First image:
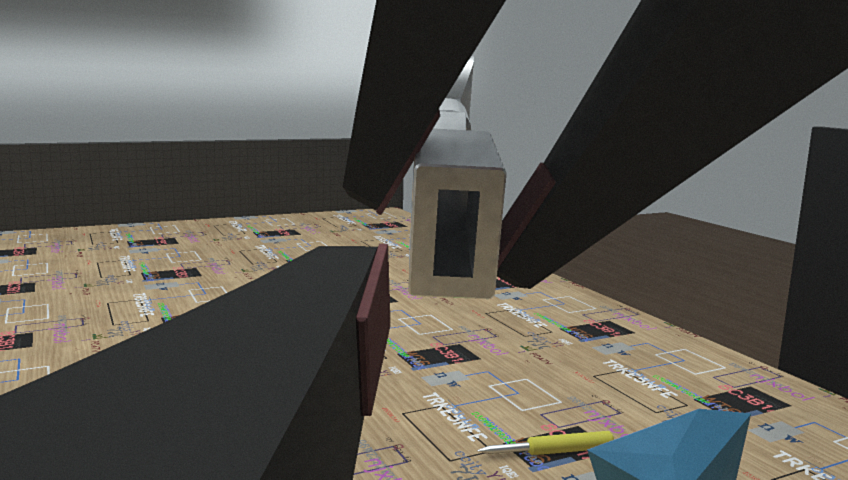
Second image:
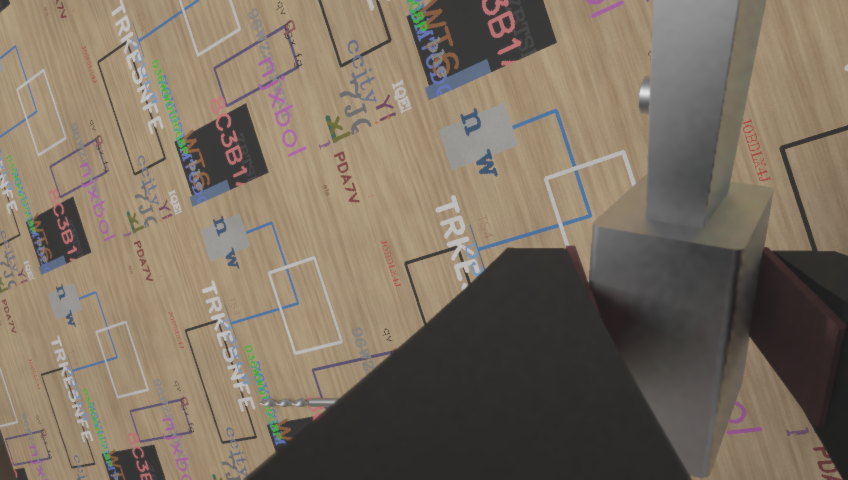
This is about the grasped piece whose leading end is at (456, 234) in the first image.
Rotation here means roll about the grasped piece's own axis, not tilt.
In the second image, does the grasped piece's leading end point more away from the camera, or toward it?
Away
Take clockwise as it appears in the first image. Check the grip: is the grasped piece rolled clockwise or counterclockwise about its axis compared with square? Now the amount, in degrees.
27° counterclockwise
